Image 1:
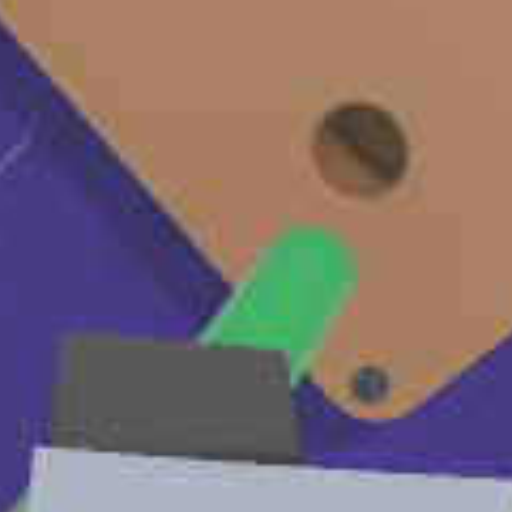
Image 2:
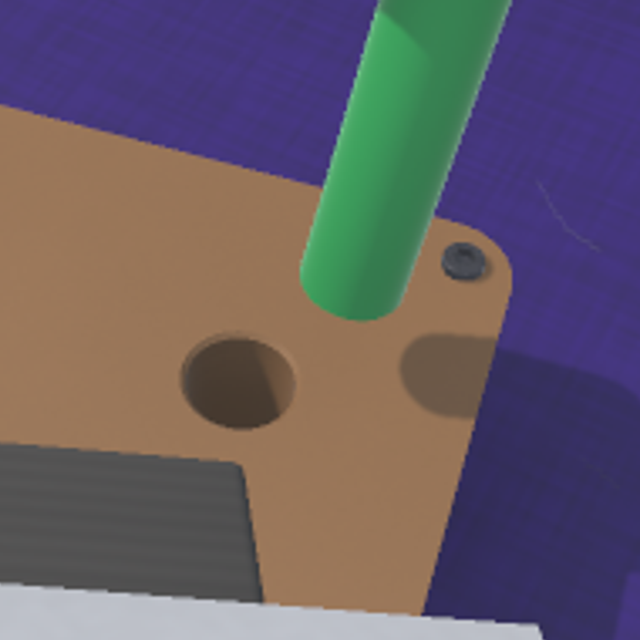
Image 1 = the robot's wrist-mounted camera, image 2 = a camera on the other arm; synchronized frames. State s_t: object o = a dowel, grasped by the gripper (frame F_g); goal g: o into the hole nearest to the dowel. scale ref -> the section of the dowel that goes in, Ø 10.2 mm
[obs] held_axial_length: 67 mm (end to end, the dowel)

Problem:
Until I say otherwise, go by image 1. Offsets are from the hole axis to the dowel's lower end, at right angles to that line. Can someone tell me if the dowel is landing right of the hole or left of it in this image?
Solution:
It's landing left of it.
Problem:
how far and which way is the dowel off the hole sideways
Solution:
1.9 mm left
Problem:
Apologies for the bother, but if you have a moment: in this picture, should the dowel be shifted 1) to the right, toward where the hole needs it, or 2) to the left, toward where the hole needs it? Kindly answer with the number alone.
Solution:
1
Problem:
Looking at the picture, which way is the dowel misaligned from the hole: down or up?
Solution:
Down
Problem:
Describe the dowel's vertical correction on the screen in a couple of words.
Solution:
Move it up
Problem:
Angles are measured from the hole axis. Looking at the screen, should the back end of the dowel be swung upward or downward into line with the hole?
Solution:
upward
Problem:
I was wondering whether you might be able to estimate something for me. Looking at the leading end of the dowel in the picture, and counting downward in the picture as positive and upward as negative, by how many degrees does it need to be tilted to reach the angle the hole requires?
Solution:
+8°
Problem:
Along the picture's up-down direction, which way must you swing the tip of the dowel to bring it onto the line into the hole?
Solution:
Downward
